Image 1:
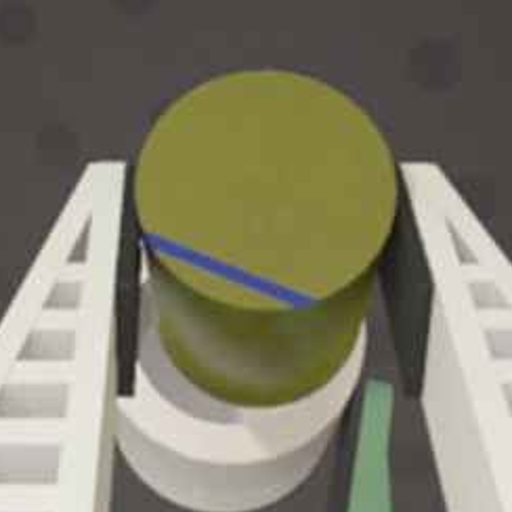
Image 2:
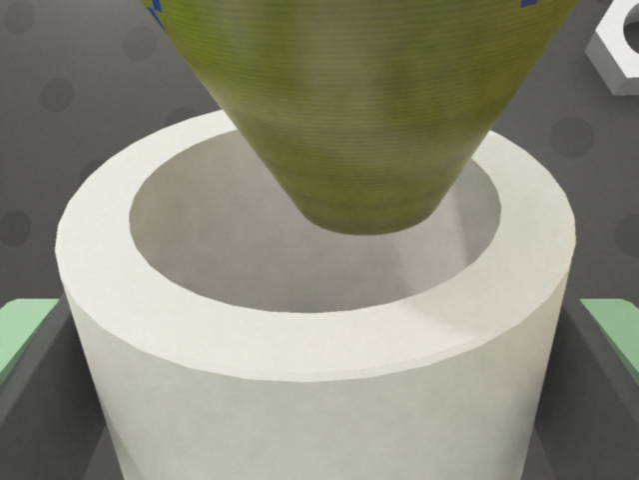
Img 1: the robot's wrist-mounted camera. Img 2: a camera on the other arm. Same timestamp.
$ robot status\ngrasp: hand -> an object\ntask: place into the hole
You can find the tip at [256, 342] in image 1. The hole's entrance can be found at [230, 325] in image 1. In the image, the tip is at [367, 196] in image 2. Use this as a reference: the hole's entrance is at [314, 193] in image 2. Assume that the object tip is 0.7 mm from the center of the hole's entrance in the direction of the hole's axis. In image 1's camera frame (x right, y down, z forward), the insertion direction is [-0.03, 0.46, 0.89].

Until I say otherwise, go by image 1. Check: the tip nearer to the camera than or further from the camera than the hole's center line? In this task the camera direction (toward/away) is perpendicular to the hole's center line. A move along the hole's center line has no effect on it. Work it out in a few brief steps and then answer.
Image 1: tip at [256, 342], hole at [230, 325]
Image 2: tip at [367, 196], hole at [314, 193]
Let g be the gap along the axis, d the offset away from image 1's camera, and s the offset to the right in image 1
s ≈ 4.5 mm
In image 1 it looks -2.2 mm out along the axis: 0.29 g + 0.96 d - 0.03 s = -2.2
In image 2 it looks -0.4 mm out along the axis: 0.86 g + 0.51 d + 0.02 s = -0.4
Solving: g = 0.9 mm, d = -2.4 mm
Answer: Nearer
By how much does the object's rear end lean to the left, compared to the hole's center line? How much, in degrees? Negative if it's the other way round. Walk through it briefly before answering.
Tip at [256, 342]
50 mm back along its center line: [263, 224]
If it were straight, that would be at [275, 233]
The difference has a component of 13.5 px to the left
At about 7.81 px/mm, that's 13.5 / 7.81 = 1.7 mm
Its rear end leans asin(1.7 / 50) = 2° that way, so its tip points to the right
Answer: 2
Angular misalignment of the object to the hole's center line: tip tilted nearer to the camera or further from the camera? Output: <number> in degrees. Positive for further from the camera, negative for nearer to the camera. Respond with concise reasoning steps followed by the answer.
If it were straight, the object would be seen about 16° from end-on
It's seen about 17° from end-on
Its rear end leans 17 - 16 = 1° further from the camera, so its tip points nearer to the camera
Answer: -1
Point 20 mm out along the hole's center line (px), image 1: [235, 286]
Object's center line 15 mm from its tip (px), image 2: [362, 18]
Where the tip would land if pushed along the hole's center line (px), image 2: [367, 204]
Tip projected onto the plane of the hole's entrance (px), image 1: [255, 343]
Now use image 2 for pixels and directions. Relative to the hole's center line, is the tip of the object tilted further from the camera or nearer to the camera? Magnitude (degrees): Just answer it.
Nearer, 1°
